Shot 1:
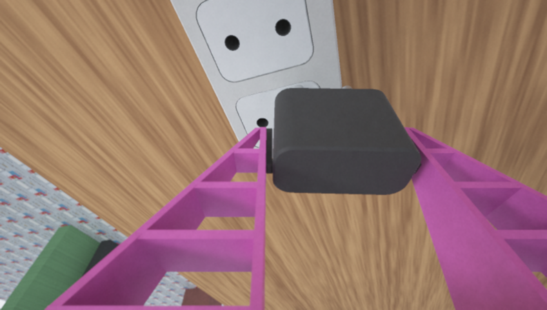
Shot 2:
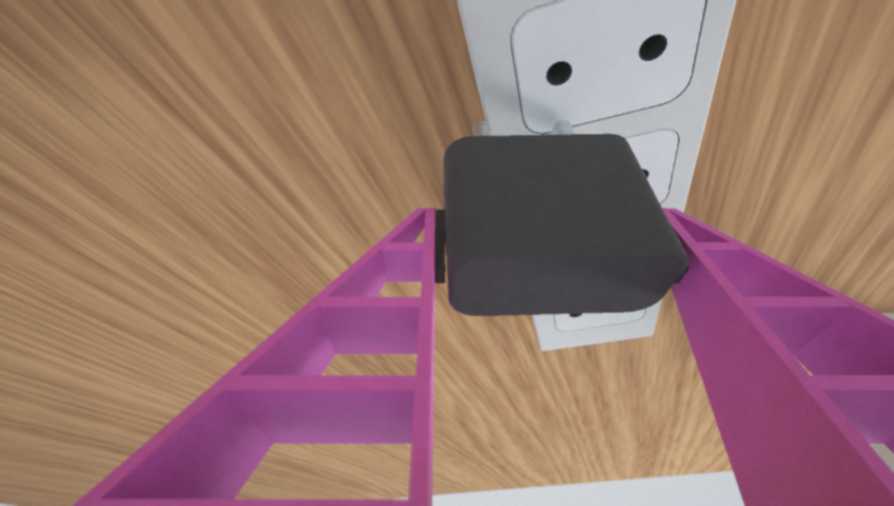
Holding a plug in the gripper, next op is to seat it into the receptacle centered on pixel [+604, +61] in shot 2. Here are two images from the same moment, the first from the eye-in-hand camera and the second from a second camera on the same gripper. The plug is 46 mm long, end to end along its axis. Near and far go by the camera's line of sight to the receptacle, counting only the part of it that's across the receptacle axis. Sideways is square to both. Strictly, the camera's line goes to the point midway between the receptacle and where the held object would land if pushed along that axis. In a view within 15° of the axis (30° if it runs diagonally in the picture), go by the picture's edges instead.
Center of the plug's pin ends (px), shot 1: (322, 89)
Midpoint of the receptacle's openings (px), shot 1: (282, 118)
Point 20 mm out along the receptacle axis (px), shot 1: (283, 147)
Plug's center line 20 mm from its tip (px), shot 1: (329, 118)
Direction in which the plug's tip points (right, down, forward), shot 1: [0.03, -0.68, 0.73]
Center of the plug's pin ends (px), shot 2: (521, 127)
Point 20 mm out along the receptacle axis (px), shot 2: (634, 116)
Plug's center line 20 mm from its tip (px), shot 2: (536, 184)
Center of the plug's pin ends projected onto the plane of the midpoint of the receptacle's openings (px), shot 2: (520, 123)
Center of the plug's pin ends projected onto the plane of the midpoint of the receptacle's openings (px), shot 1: (322, 87)
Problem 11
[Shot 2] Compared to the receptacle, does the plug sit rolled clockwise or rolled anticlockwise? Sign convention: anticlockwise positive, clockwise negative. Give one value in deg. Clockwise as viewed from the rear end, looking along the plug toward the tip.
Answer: -16
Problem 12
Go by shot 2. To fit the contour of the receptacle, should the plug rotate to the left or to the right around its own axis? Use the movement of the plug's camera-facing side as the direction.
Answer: Left
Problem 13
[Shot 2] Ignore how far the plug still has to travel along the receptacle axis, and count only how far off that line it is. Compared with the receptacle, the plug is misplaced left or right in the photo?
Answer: Left
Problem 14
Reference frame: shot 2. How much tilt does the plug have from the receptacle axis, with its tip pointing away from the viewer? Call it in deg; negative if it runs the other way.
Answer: 0
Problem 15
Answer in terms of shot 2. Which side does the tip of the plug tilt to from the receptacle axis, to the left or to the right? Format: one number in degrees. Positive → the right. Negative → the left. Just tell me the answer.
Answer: -1
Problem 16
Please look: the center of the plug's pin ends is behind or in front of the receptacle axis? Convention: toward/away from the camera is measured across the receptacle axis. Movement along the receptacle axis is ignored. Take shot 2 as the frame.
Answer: Behind
